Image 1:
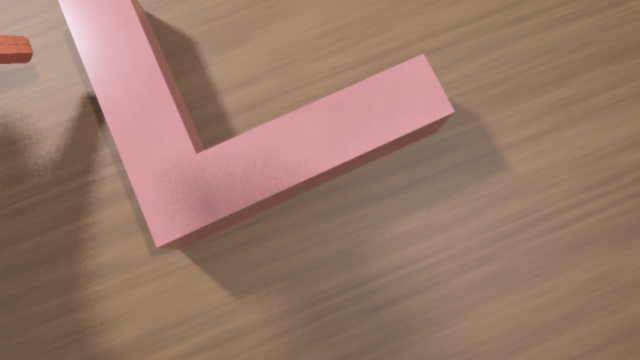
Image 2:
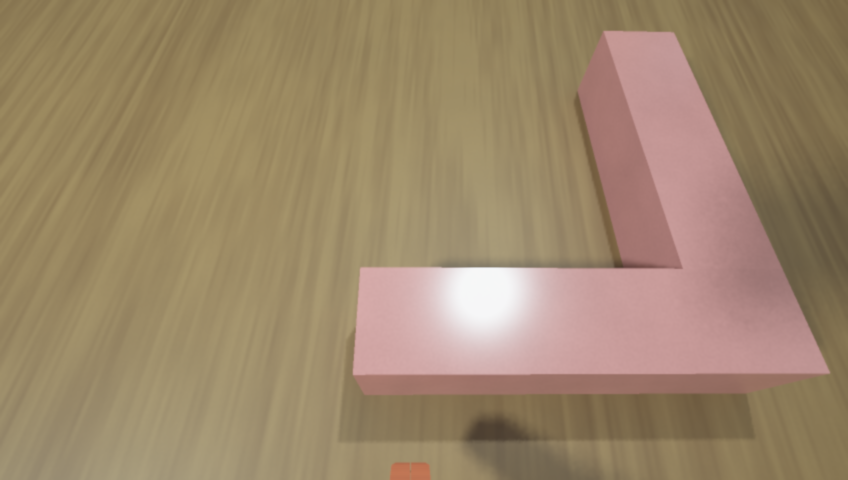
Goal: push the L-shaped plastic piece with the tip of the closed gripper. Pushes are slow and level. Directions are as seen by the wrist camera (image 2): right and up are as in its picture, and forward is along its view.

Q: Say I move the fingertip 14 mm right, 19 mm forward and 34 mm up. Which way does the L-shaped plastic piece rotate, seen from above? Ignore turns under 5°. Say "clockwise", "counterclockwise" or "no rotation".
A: clockwise

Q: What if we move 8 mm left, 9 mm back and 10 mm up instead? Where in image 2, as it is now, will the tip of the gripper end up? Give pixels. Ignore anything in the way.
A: [371, 450]

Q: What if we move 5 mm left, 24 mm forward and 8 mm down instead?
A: [397, 455]

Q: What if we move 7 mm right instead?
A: [442, 472]
